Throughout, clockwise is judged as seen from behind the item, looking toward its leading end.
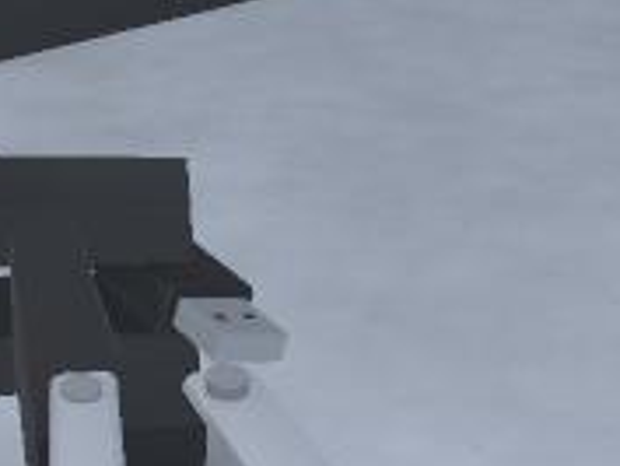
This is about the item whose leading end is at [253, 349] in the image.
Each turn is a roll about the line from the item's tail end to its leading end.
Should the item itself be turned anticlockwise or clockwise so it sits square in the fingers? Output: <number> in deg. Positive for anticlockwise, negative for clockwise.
-17

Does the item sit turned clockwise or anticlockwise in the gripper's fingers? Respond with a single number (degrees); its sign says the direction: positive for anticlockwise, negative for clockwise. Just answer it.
+17
